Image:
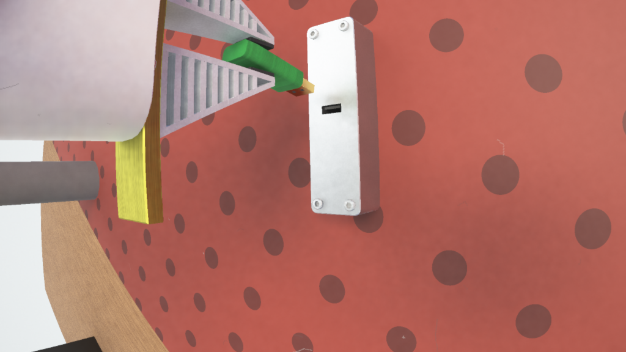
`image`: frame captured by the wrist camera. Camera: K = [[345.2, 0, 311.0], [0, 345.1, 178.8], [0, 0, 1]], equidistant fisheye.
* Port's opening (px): [331, 109]
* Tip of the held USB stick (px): [305, 90]
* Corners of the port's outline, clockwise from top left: [321, 106], [341, 103], [341, 112], [321, 114]
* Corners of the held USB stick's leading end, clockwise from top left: [296, 89], [315, 84], [314, 92], [296, 96]
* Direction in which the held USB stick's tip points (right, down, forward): [0.60, 0.17, 0.78]
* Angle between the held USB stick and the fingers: 12 degrees
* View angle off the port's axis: 34 degrees
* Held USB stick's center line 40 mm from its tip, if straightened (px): [249, 76]
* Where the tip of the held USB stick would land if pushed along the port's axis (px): [317, 94]

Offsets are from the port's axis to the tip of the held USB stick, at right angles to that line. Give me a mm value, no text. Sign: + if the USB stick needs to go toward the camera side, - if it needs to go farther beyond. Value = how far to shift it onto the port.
11.5

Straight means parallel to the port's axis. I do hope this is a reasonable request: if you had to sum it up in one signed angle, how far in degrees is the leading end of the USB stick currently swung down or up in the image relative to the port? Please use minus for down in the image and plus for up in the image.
-11°

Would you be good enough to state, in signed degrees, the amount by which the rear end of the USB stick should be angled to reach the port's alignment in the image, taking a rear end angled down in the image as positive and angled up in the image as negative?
+11°

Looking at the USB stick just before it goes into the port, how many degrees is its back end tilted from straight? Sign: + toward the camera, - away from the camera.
-5°

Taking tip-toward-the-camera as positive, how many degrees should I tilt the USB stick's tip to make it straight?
-5 degrees

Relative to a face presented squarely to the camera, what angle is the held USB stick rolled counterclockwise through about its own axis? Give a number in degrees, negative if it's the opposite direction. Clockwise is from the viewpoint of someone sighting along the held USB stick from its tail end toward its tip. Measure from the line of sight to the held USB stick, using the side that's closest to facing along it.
33

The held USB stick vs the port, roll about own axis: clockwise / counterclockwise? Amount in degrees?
Counterclockwise, 1 degree
